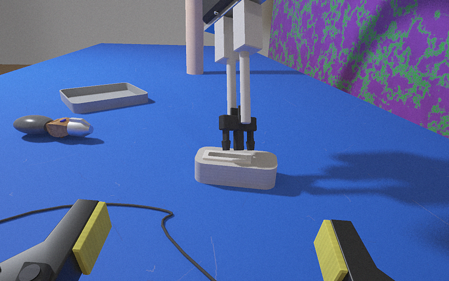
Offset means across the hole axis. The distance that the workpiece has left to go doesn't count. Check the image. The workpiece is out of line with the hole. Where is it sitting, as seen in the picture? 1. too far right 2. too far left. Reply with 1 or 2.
1
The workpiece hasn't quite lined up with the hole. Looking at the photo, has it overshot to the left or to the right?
It has overshot to the right.
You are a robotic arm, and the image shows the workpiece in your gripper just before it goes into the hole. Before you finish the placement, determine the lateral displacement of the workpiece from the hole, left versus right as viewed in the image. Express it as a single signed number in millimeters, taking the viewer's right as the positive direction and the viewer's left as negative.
+11.0 mm
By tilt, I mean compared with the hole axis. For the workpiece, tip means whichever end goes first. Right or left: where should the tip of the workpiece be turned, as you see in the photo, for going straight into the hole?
left
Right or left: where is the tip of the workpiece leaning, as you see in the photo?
right
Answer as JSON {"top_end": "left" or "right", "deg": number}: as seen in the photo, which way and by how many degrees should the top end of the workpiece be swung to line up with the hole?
{"top_end": "right", "deg": 4.3}
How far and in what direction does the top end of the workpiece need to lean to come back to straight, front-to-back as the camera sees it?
28.0° toward the camera
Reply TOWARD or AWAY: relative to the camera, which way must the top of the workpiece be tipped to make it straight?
TOWARD
